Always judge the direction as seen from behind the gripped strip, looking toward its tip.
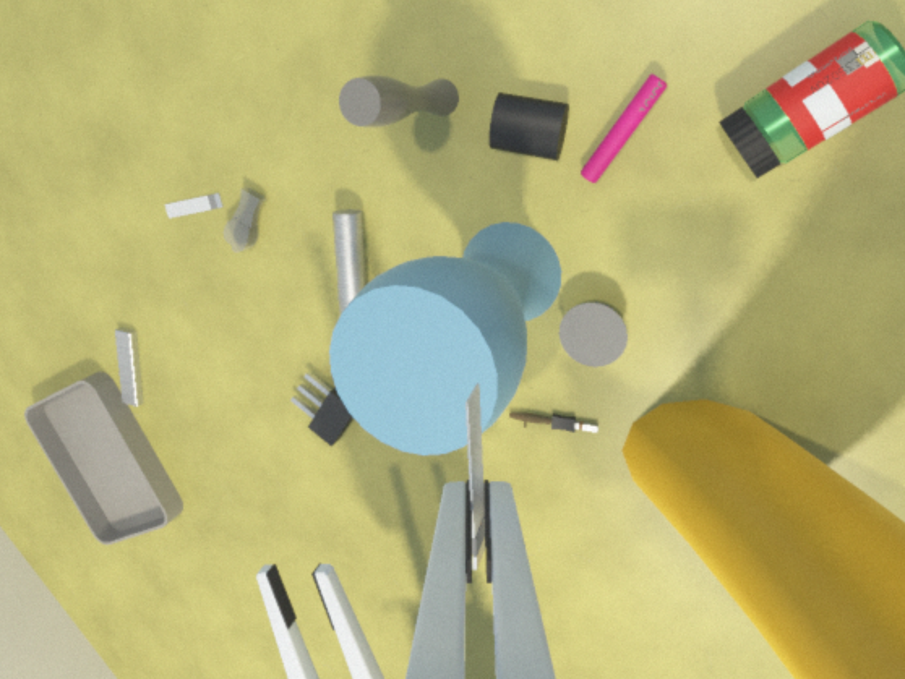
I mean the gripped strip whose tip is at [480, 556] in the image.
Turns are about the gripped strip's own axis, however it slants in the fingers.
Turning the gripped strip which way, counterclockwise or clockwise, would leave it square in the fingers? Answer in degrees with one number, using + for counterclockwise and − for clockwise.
17
